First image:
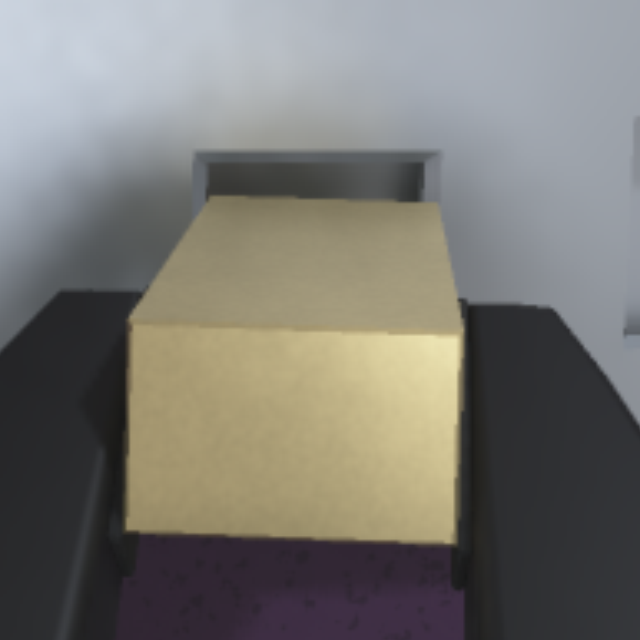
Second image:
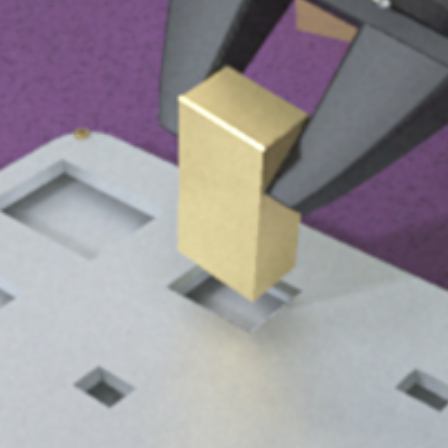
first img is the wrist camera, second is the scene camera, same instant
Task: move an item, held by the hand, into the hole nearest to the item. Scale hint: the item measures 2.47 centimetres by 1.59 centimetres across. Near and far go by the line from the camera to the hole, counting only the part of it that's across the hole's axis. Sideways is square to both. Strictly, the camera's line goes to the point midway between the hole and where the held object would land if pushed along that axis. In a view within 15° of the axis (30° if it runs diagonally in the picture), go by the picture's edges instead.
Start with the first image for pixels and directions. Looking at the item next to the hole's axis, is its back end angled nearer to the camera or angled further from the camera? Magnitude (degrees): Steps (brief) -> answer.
Tip at (322, 271)
30 mm back along its center line: (307, 352)
If it were straight, that would be at (368, 371)
The difference has a component of 42.1 px nearer to the camera
At about 10.9 px/mm, that's 42.1 / 10.9 = 3.9 mm
Its back end leans asin(3.9 / 30) = 7° that way, so its tip points further from the camera
Answer: 7° nearer
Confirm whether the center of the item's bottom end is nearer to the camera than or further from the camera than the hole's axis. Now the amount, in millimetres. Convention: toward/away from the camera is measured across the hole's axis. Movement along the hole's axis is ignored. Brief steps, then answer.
The first image: tip at (322, 271), hole at (316, 236)
The second image: tip at (236, 259), hole at (233, 289)
Let g be the gap along the axis, d the offset away from the first image's camera, and s the offset to the right in the first image
s ≈ -1.1 mm
In the first image it looks 3.6 mm out along the axis: 0.3 g + 0.96 d + 0.01 s = 3.6
In the second image it looks 7.2 mm out along the axis: 0.78 g + 0.6 d + 0.2 s = 7.2
Solving: g = 8.7 mm, d = 1.0 mm
Answer: 1.0 mm further
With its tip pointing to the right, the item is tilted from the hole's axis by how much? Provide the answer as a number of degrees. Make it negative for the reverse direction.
8
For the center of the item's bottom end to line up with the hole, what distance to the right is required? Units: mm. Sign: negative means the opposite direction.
1.1
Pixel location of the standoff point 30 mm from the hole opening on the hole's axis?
(359, 322)
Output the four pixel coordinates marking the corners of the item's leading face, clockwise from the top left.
(211, 194), (437, 202), (433, 347), (207, 339)
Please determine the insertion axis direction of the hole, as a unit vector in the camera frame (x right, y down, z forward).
[-0.16, -0.08, 0.98]
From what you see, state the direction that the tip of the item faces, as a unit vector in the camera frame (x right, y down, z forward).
[0.02, -0.02, 1.00]
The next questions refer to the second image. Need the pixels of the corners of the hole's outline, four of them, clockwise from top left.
(174, 286), (219, 254), (293, 291), (249, 326)
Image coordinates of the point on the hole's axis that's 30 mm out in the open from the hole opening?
(225, 191)
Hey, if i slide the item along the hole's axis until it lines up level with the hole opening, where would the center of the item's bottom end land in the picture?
(238, 286)
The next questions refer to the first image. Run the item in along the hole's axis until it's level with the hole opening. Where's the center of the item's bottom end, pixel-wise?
(312, 248)
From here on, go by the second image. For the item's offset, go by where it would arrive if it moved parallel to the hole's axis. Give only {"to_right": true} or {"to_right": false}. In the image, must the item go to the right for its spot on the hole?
{"to_right": false}
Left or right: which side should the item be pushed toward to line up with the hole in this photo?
left
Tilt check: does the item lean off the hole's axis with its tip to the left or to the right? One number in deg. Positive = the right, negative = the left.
-5
